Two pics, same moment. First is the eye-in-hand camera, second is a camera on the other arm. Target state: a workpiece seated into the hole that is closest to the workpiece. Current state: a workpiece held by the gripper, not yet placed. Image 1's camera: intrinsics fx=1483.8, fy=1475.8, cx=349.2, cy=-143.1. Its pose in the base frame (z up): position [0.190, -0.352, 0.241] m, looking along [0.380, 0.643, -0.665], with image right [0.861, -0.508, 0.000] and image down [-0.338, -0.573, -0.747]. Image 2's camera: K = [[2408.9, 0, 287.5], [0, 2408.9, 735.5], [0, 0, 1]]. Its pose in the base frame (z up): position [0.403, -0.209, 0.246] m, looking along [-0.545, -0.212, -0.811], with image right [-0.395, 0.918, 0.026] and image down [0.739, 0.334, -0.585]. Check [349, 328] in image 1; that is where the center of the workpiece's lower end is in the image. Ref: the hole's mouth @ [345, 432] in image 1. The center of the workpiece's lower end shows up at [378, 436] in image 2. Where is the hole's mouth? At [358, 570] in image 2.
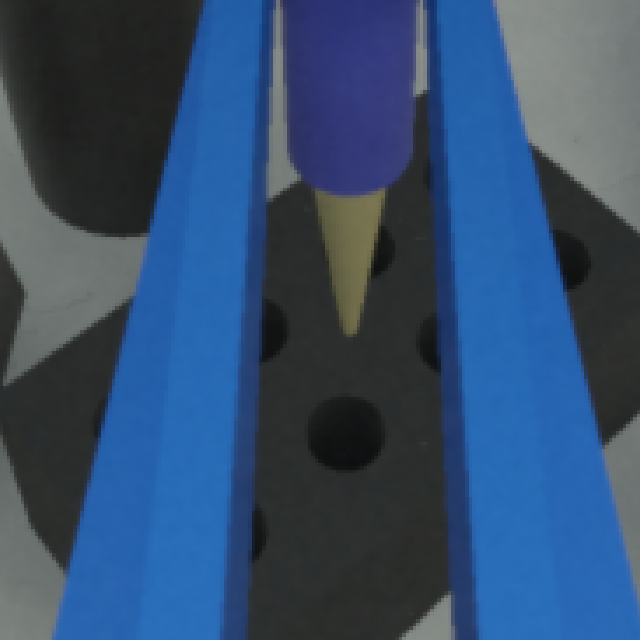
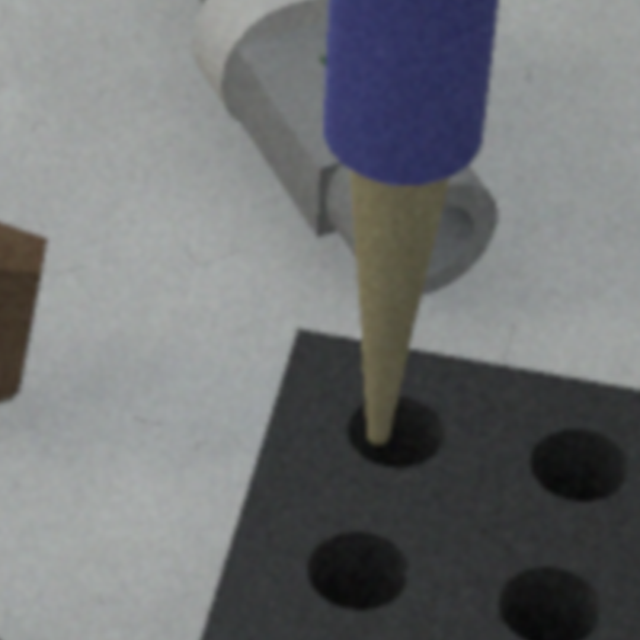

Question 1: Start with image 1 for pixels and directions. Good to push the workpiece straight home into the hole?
Not yet. Shift the workpiece 0.6 mm left and 2.2 mm to the near side. Then slide it straight in.
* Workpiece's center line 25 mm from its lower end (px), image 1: [349, 218]
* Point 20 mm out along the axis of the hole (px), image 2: [367, 446]
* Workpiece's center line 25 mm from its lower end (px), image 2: [393, 252]
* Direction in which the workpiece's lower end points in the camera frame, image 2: [-0.03, 0.58, 0.81]
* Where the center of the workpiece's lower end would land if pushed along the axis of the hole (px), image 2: [366, 585]
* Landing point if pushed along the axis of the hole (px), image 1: [349, 418]
